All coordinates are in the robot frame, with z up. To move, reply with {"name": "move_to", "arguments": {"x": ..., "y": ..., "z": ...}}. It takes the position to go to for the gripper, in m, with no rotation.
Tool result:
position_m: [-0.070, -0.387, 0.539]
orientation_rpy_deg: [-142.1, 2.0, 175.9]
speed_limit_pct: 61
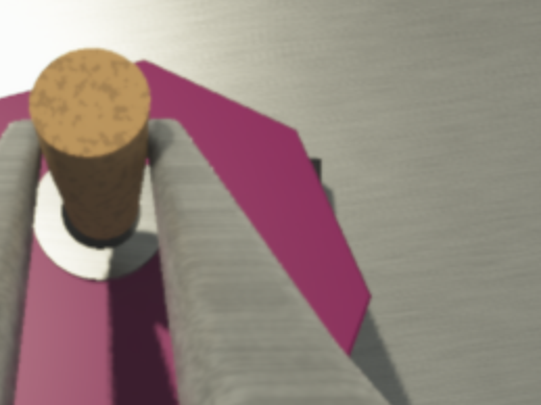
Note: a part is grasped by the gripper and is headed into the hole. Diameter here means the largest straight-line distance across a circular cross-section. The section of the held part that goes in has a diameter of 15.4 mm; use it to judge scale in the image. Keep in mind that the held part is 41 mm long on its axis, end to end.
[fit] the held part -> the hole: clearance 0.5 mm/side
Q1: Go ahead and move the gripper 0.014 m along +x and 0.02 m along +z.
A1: {"name": "move_to", "arguments": {"x": -0.056, "y": -0.387, "z": 0.559}}
